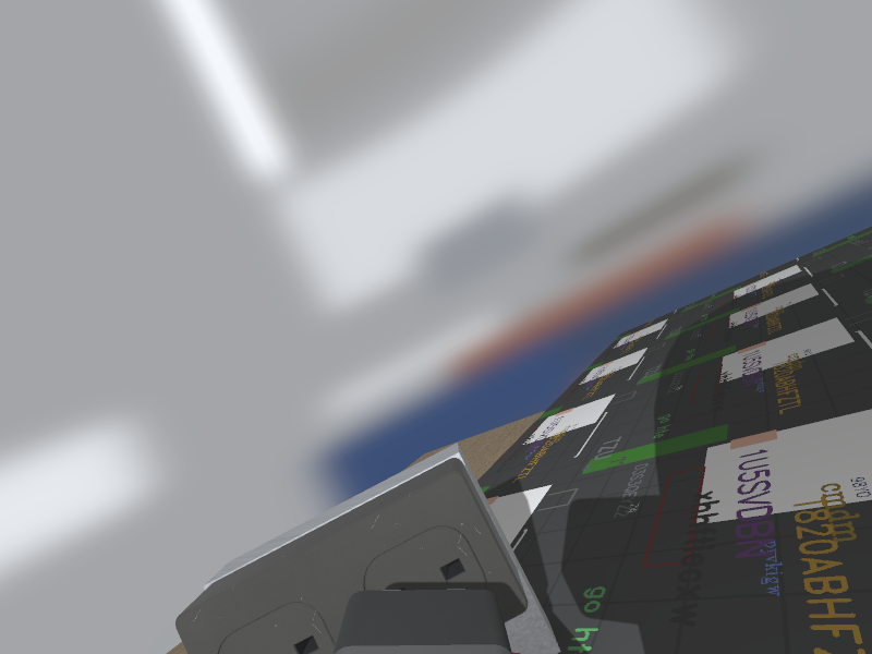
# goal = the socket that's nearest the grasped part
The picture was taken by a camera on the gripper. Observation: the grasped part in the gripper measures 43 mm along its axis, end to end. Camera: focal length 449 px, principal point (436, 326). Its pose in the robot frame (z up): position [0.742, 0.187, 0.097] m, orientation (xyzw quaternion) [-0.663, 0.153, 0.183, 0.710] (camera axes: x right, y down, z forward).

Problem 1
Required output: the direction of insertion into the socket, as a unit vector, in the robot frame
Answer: [-0.04, 1.00, 0.00]

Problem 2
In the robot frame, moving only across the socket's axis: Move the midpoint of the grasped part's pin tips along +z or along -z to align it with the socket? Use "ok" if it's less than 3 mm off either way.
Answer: ok

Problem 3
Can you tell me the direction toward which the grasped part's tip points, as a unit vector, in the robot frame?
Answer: [-0.04, 1.00, 0.09]

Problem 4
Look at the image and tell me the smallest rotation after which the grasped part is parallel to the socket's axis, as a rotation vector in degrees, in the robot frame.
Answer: [-5, 0, 0]

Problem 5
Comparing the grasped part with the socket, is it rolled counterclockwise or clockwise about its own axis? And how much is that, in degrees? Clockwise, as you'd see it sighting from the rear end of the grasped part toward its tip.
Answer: Clockwise, 27°

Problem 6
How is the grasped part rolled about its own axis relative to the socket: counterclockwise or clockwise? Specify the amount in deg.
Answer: Clockwise, 27°

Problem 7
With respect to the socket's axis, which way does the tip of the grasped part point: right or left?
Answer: Left

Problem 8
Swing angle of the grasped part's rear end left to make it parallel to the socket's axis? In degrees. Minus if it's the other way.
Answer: 3

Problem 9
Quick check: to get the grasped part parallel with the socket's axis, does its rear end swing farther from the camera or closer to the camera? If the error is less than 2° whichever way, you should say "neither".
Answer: Closer

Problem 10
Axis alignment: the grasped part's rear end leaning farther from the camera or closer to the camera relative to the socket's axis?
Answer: Farther
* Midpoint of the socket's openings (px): (425, 584)
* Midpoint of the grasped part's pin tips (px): (423, 594)
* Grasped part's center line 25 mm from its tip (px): (423, 647)
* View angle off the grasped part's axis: 31°
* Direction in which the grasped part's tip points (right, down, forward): [-0.02, -0.01, 1.00]
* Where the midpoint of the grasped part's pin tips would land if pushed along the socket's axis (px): (424, 584)
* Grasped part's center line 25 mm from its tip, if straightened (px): (419, 639)
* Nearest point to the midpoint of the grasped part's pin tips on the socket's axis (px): (424, 594)
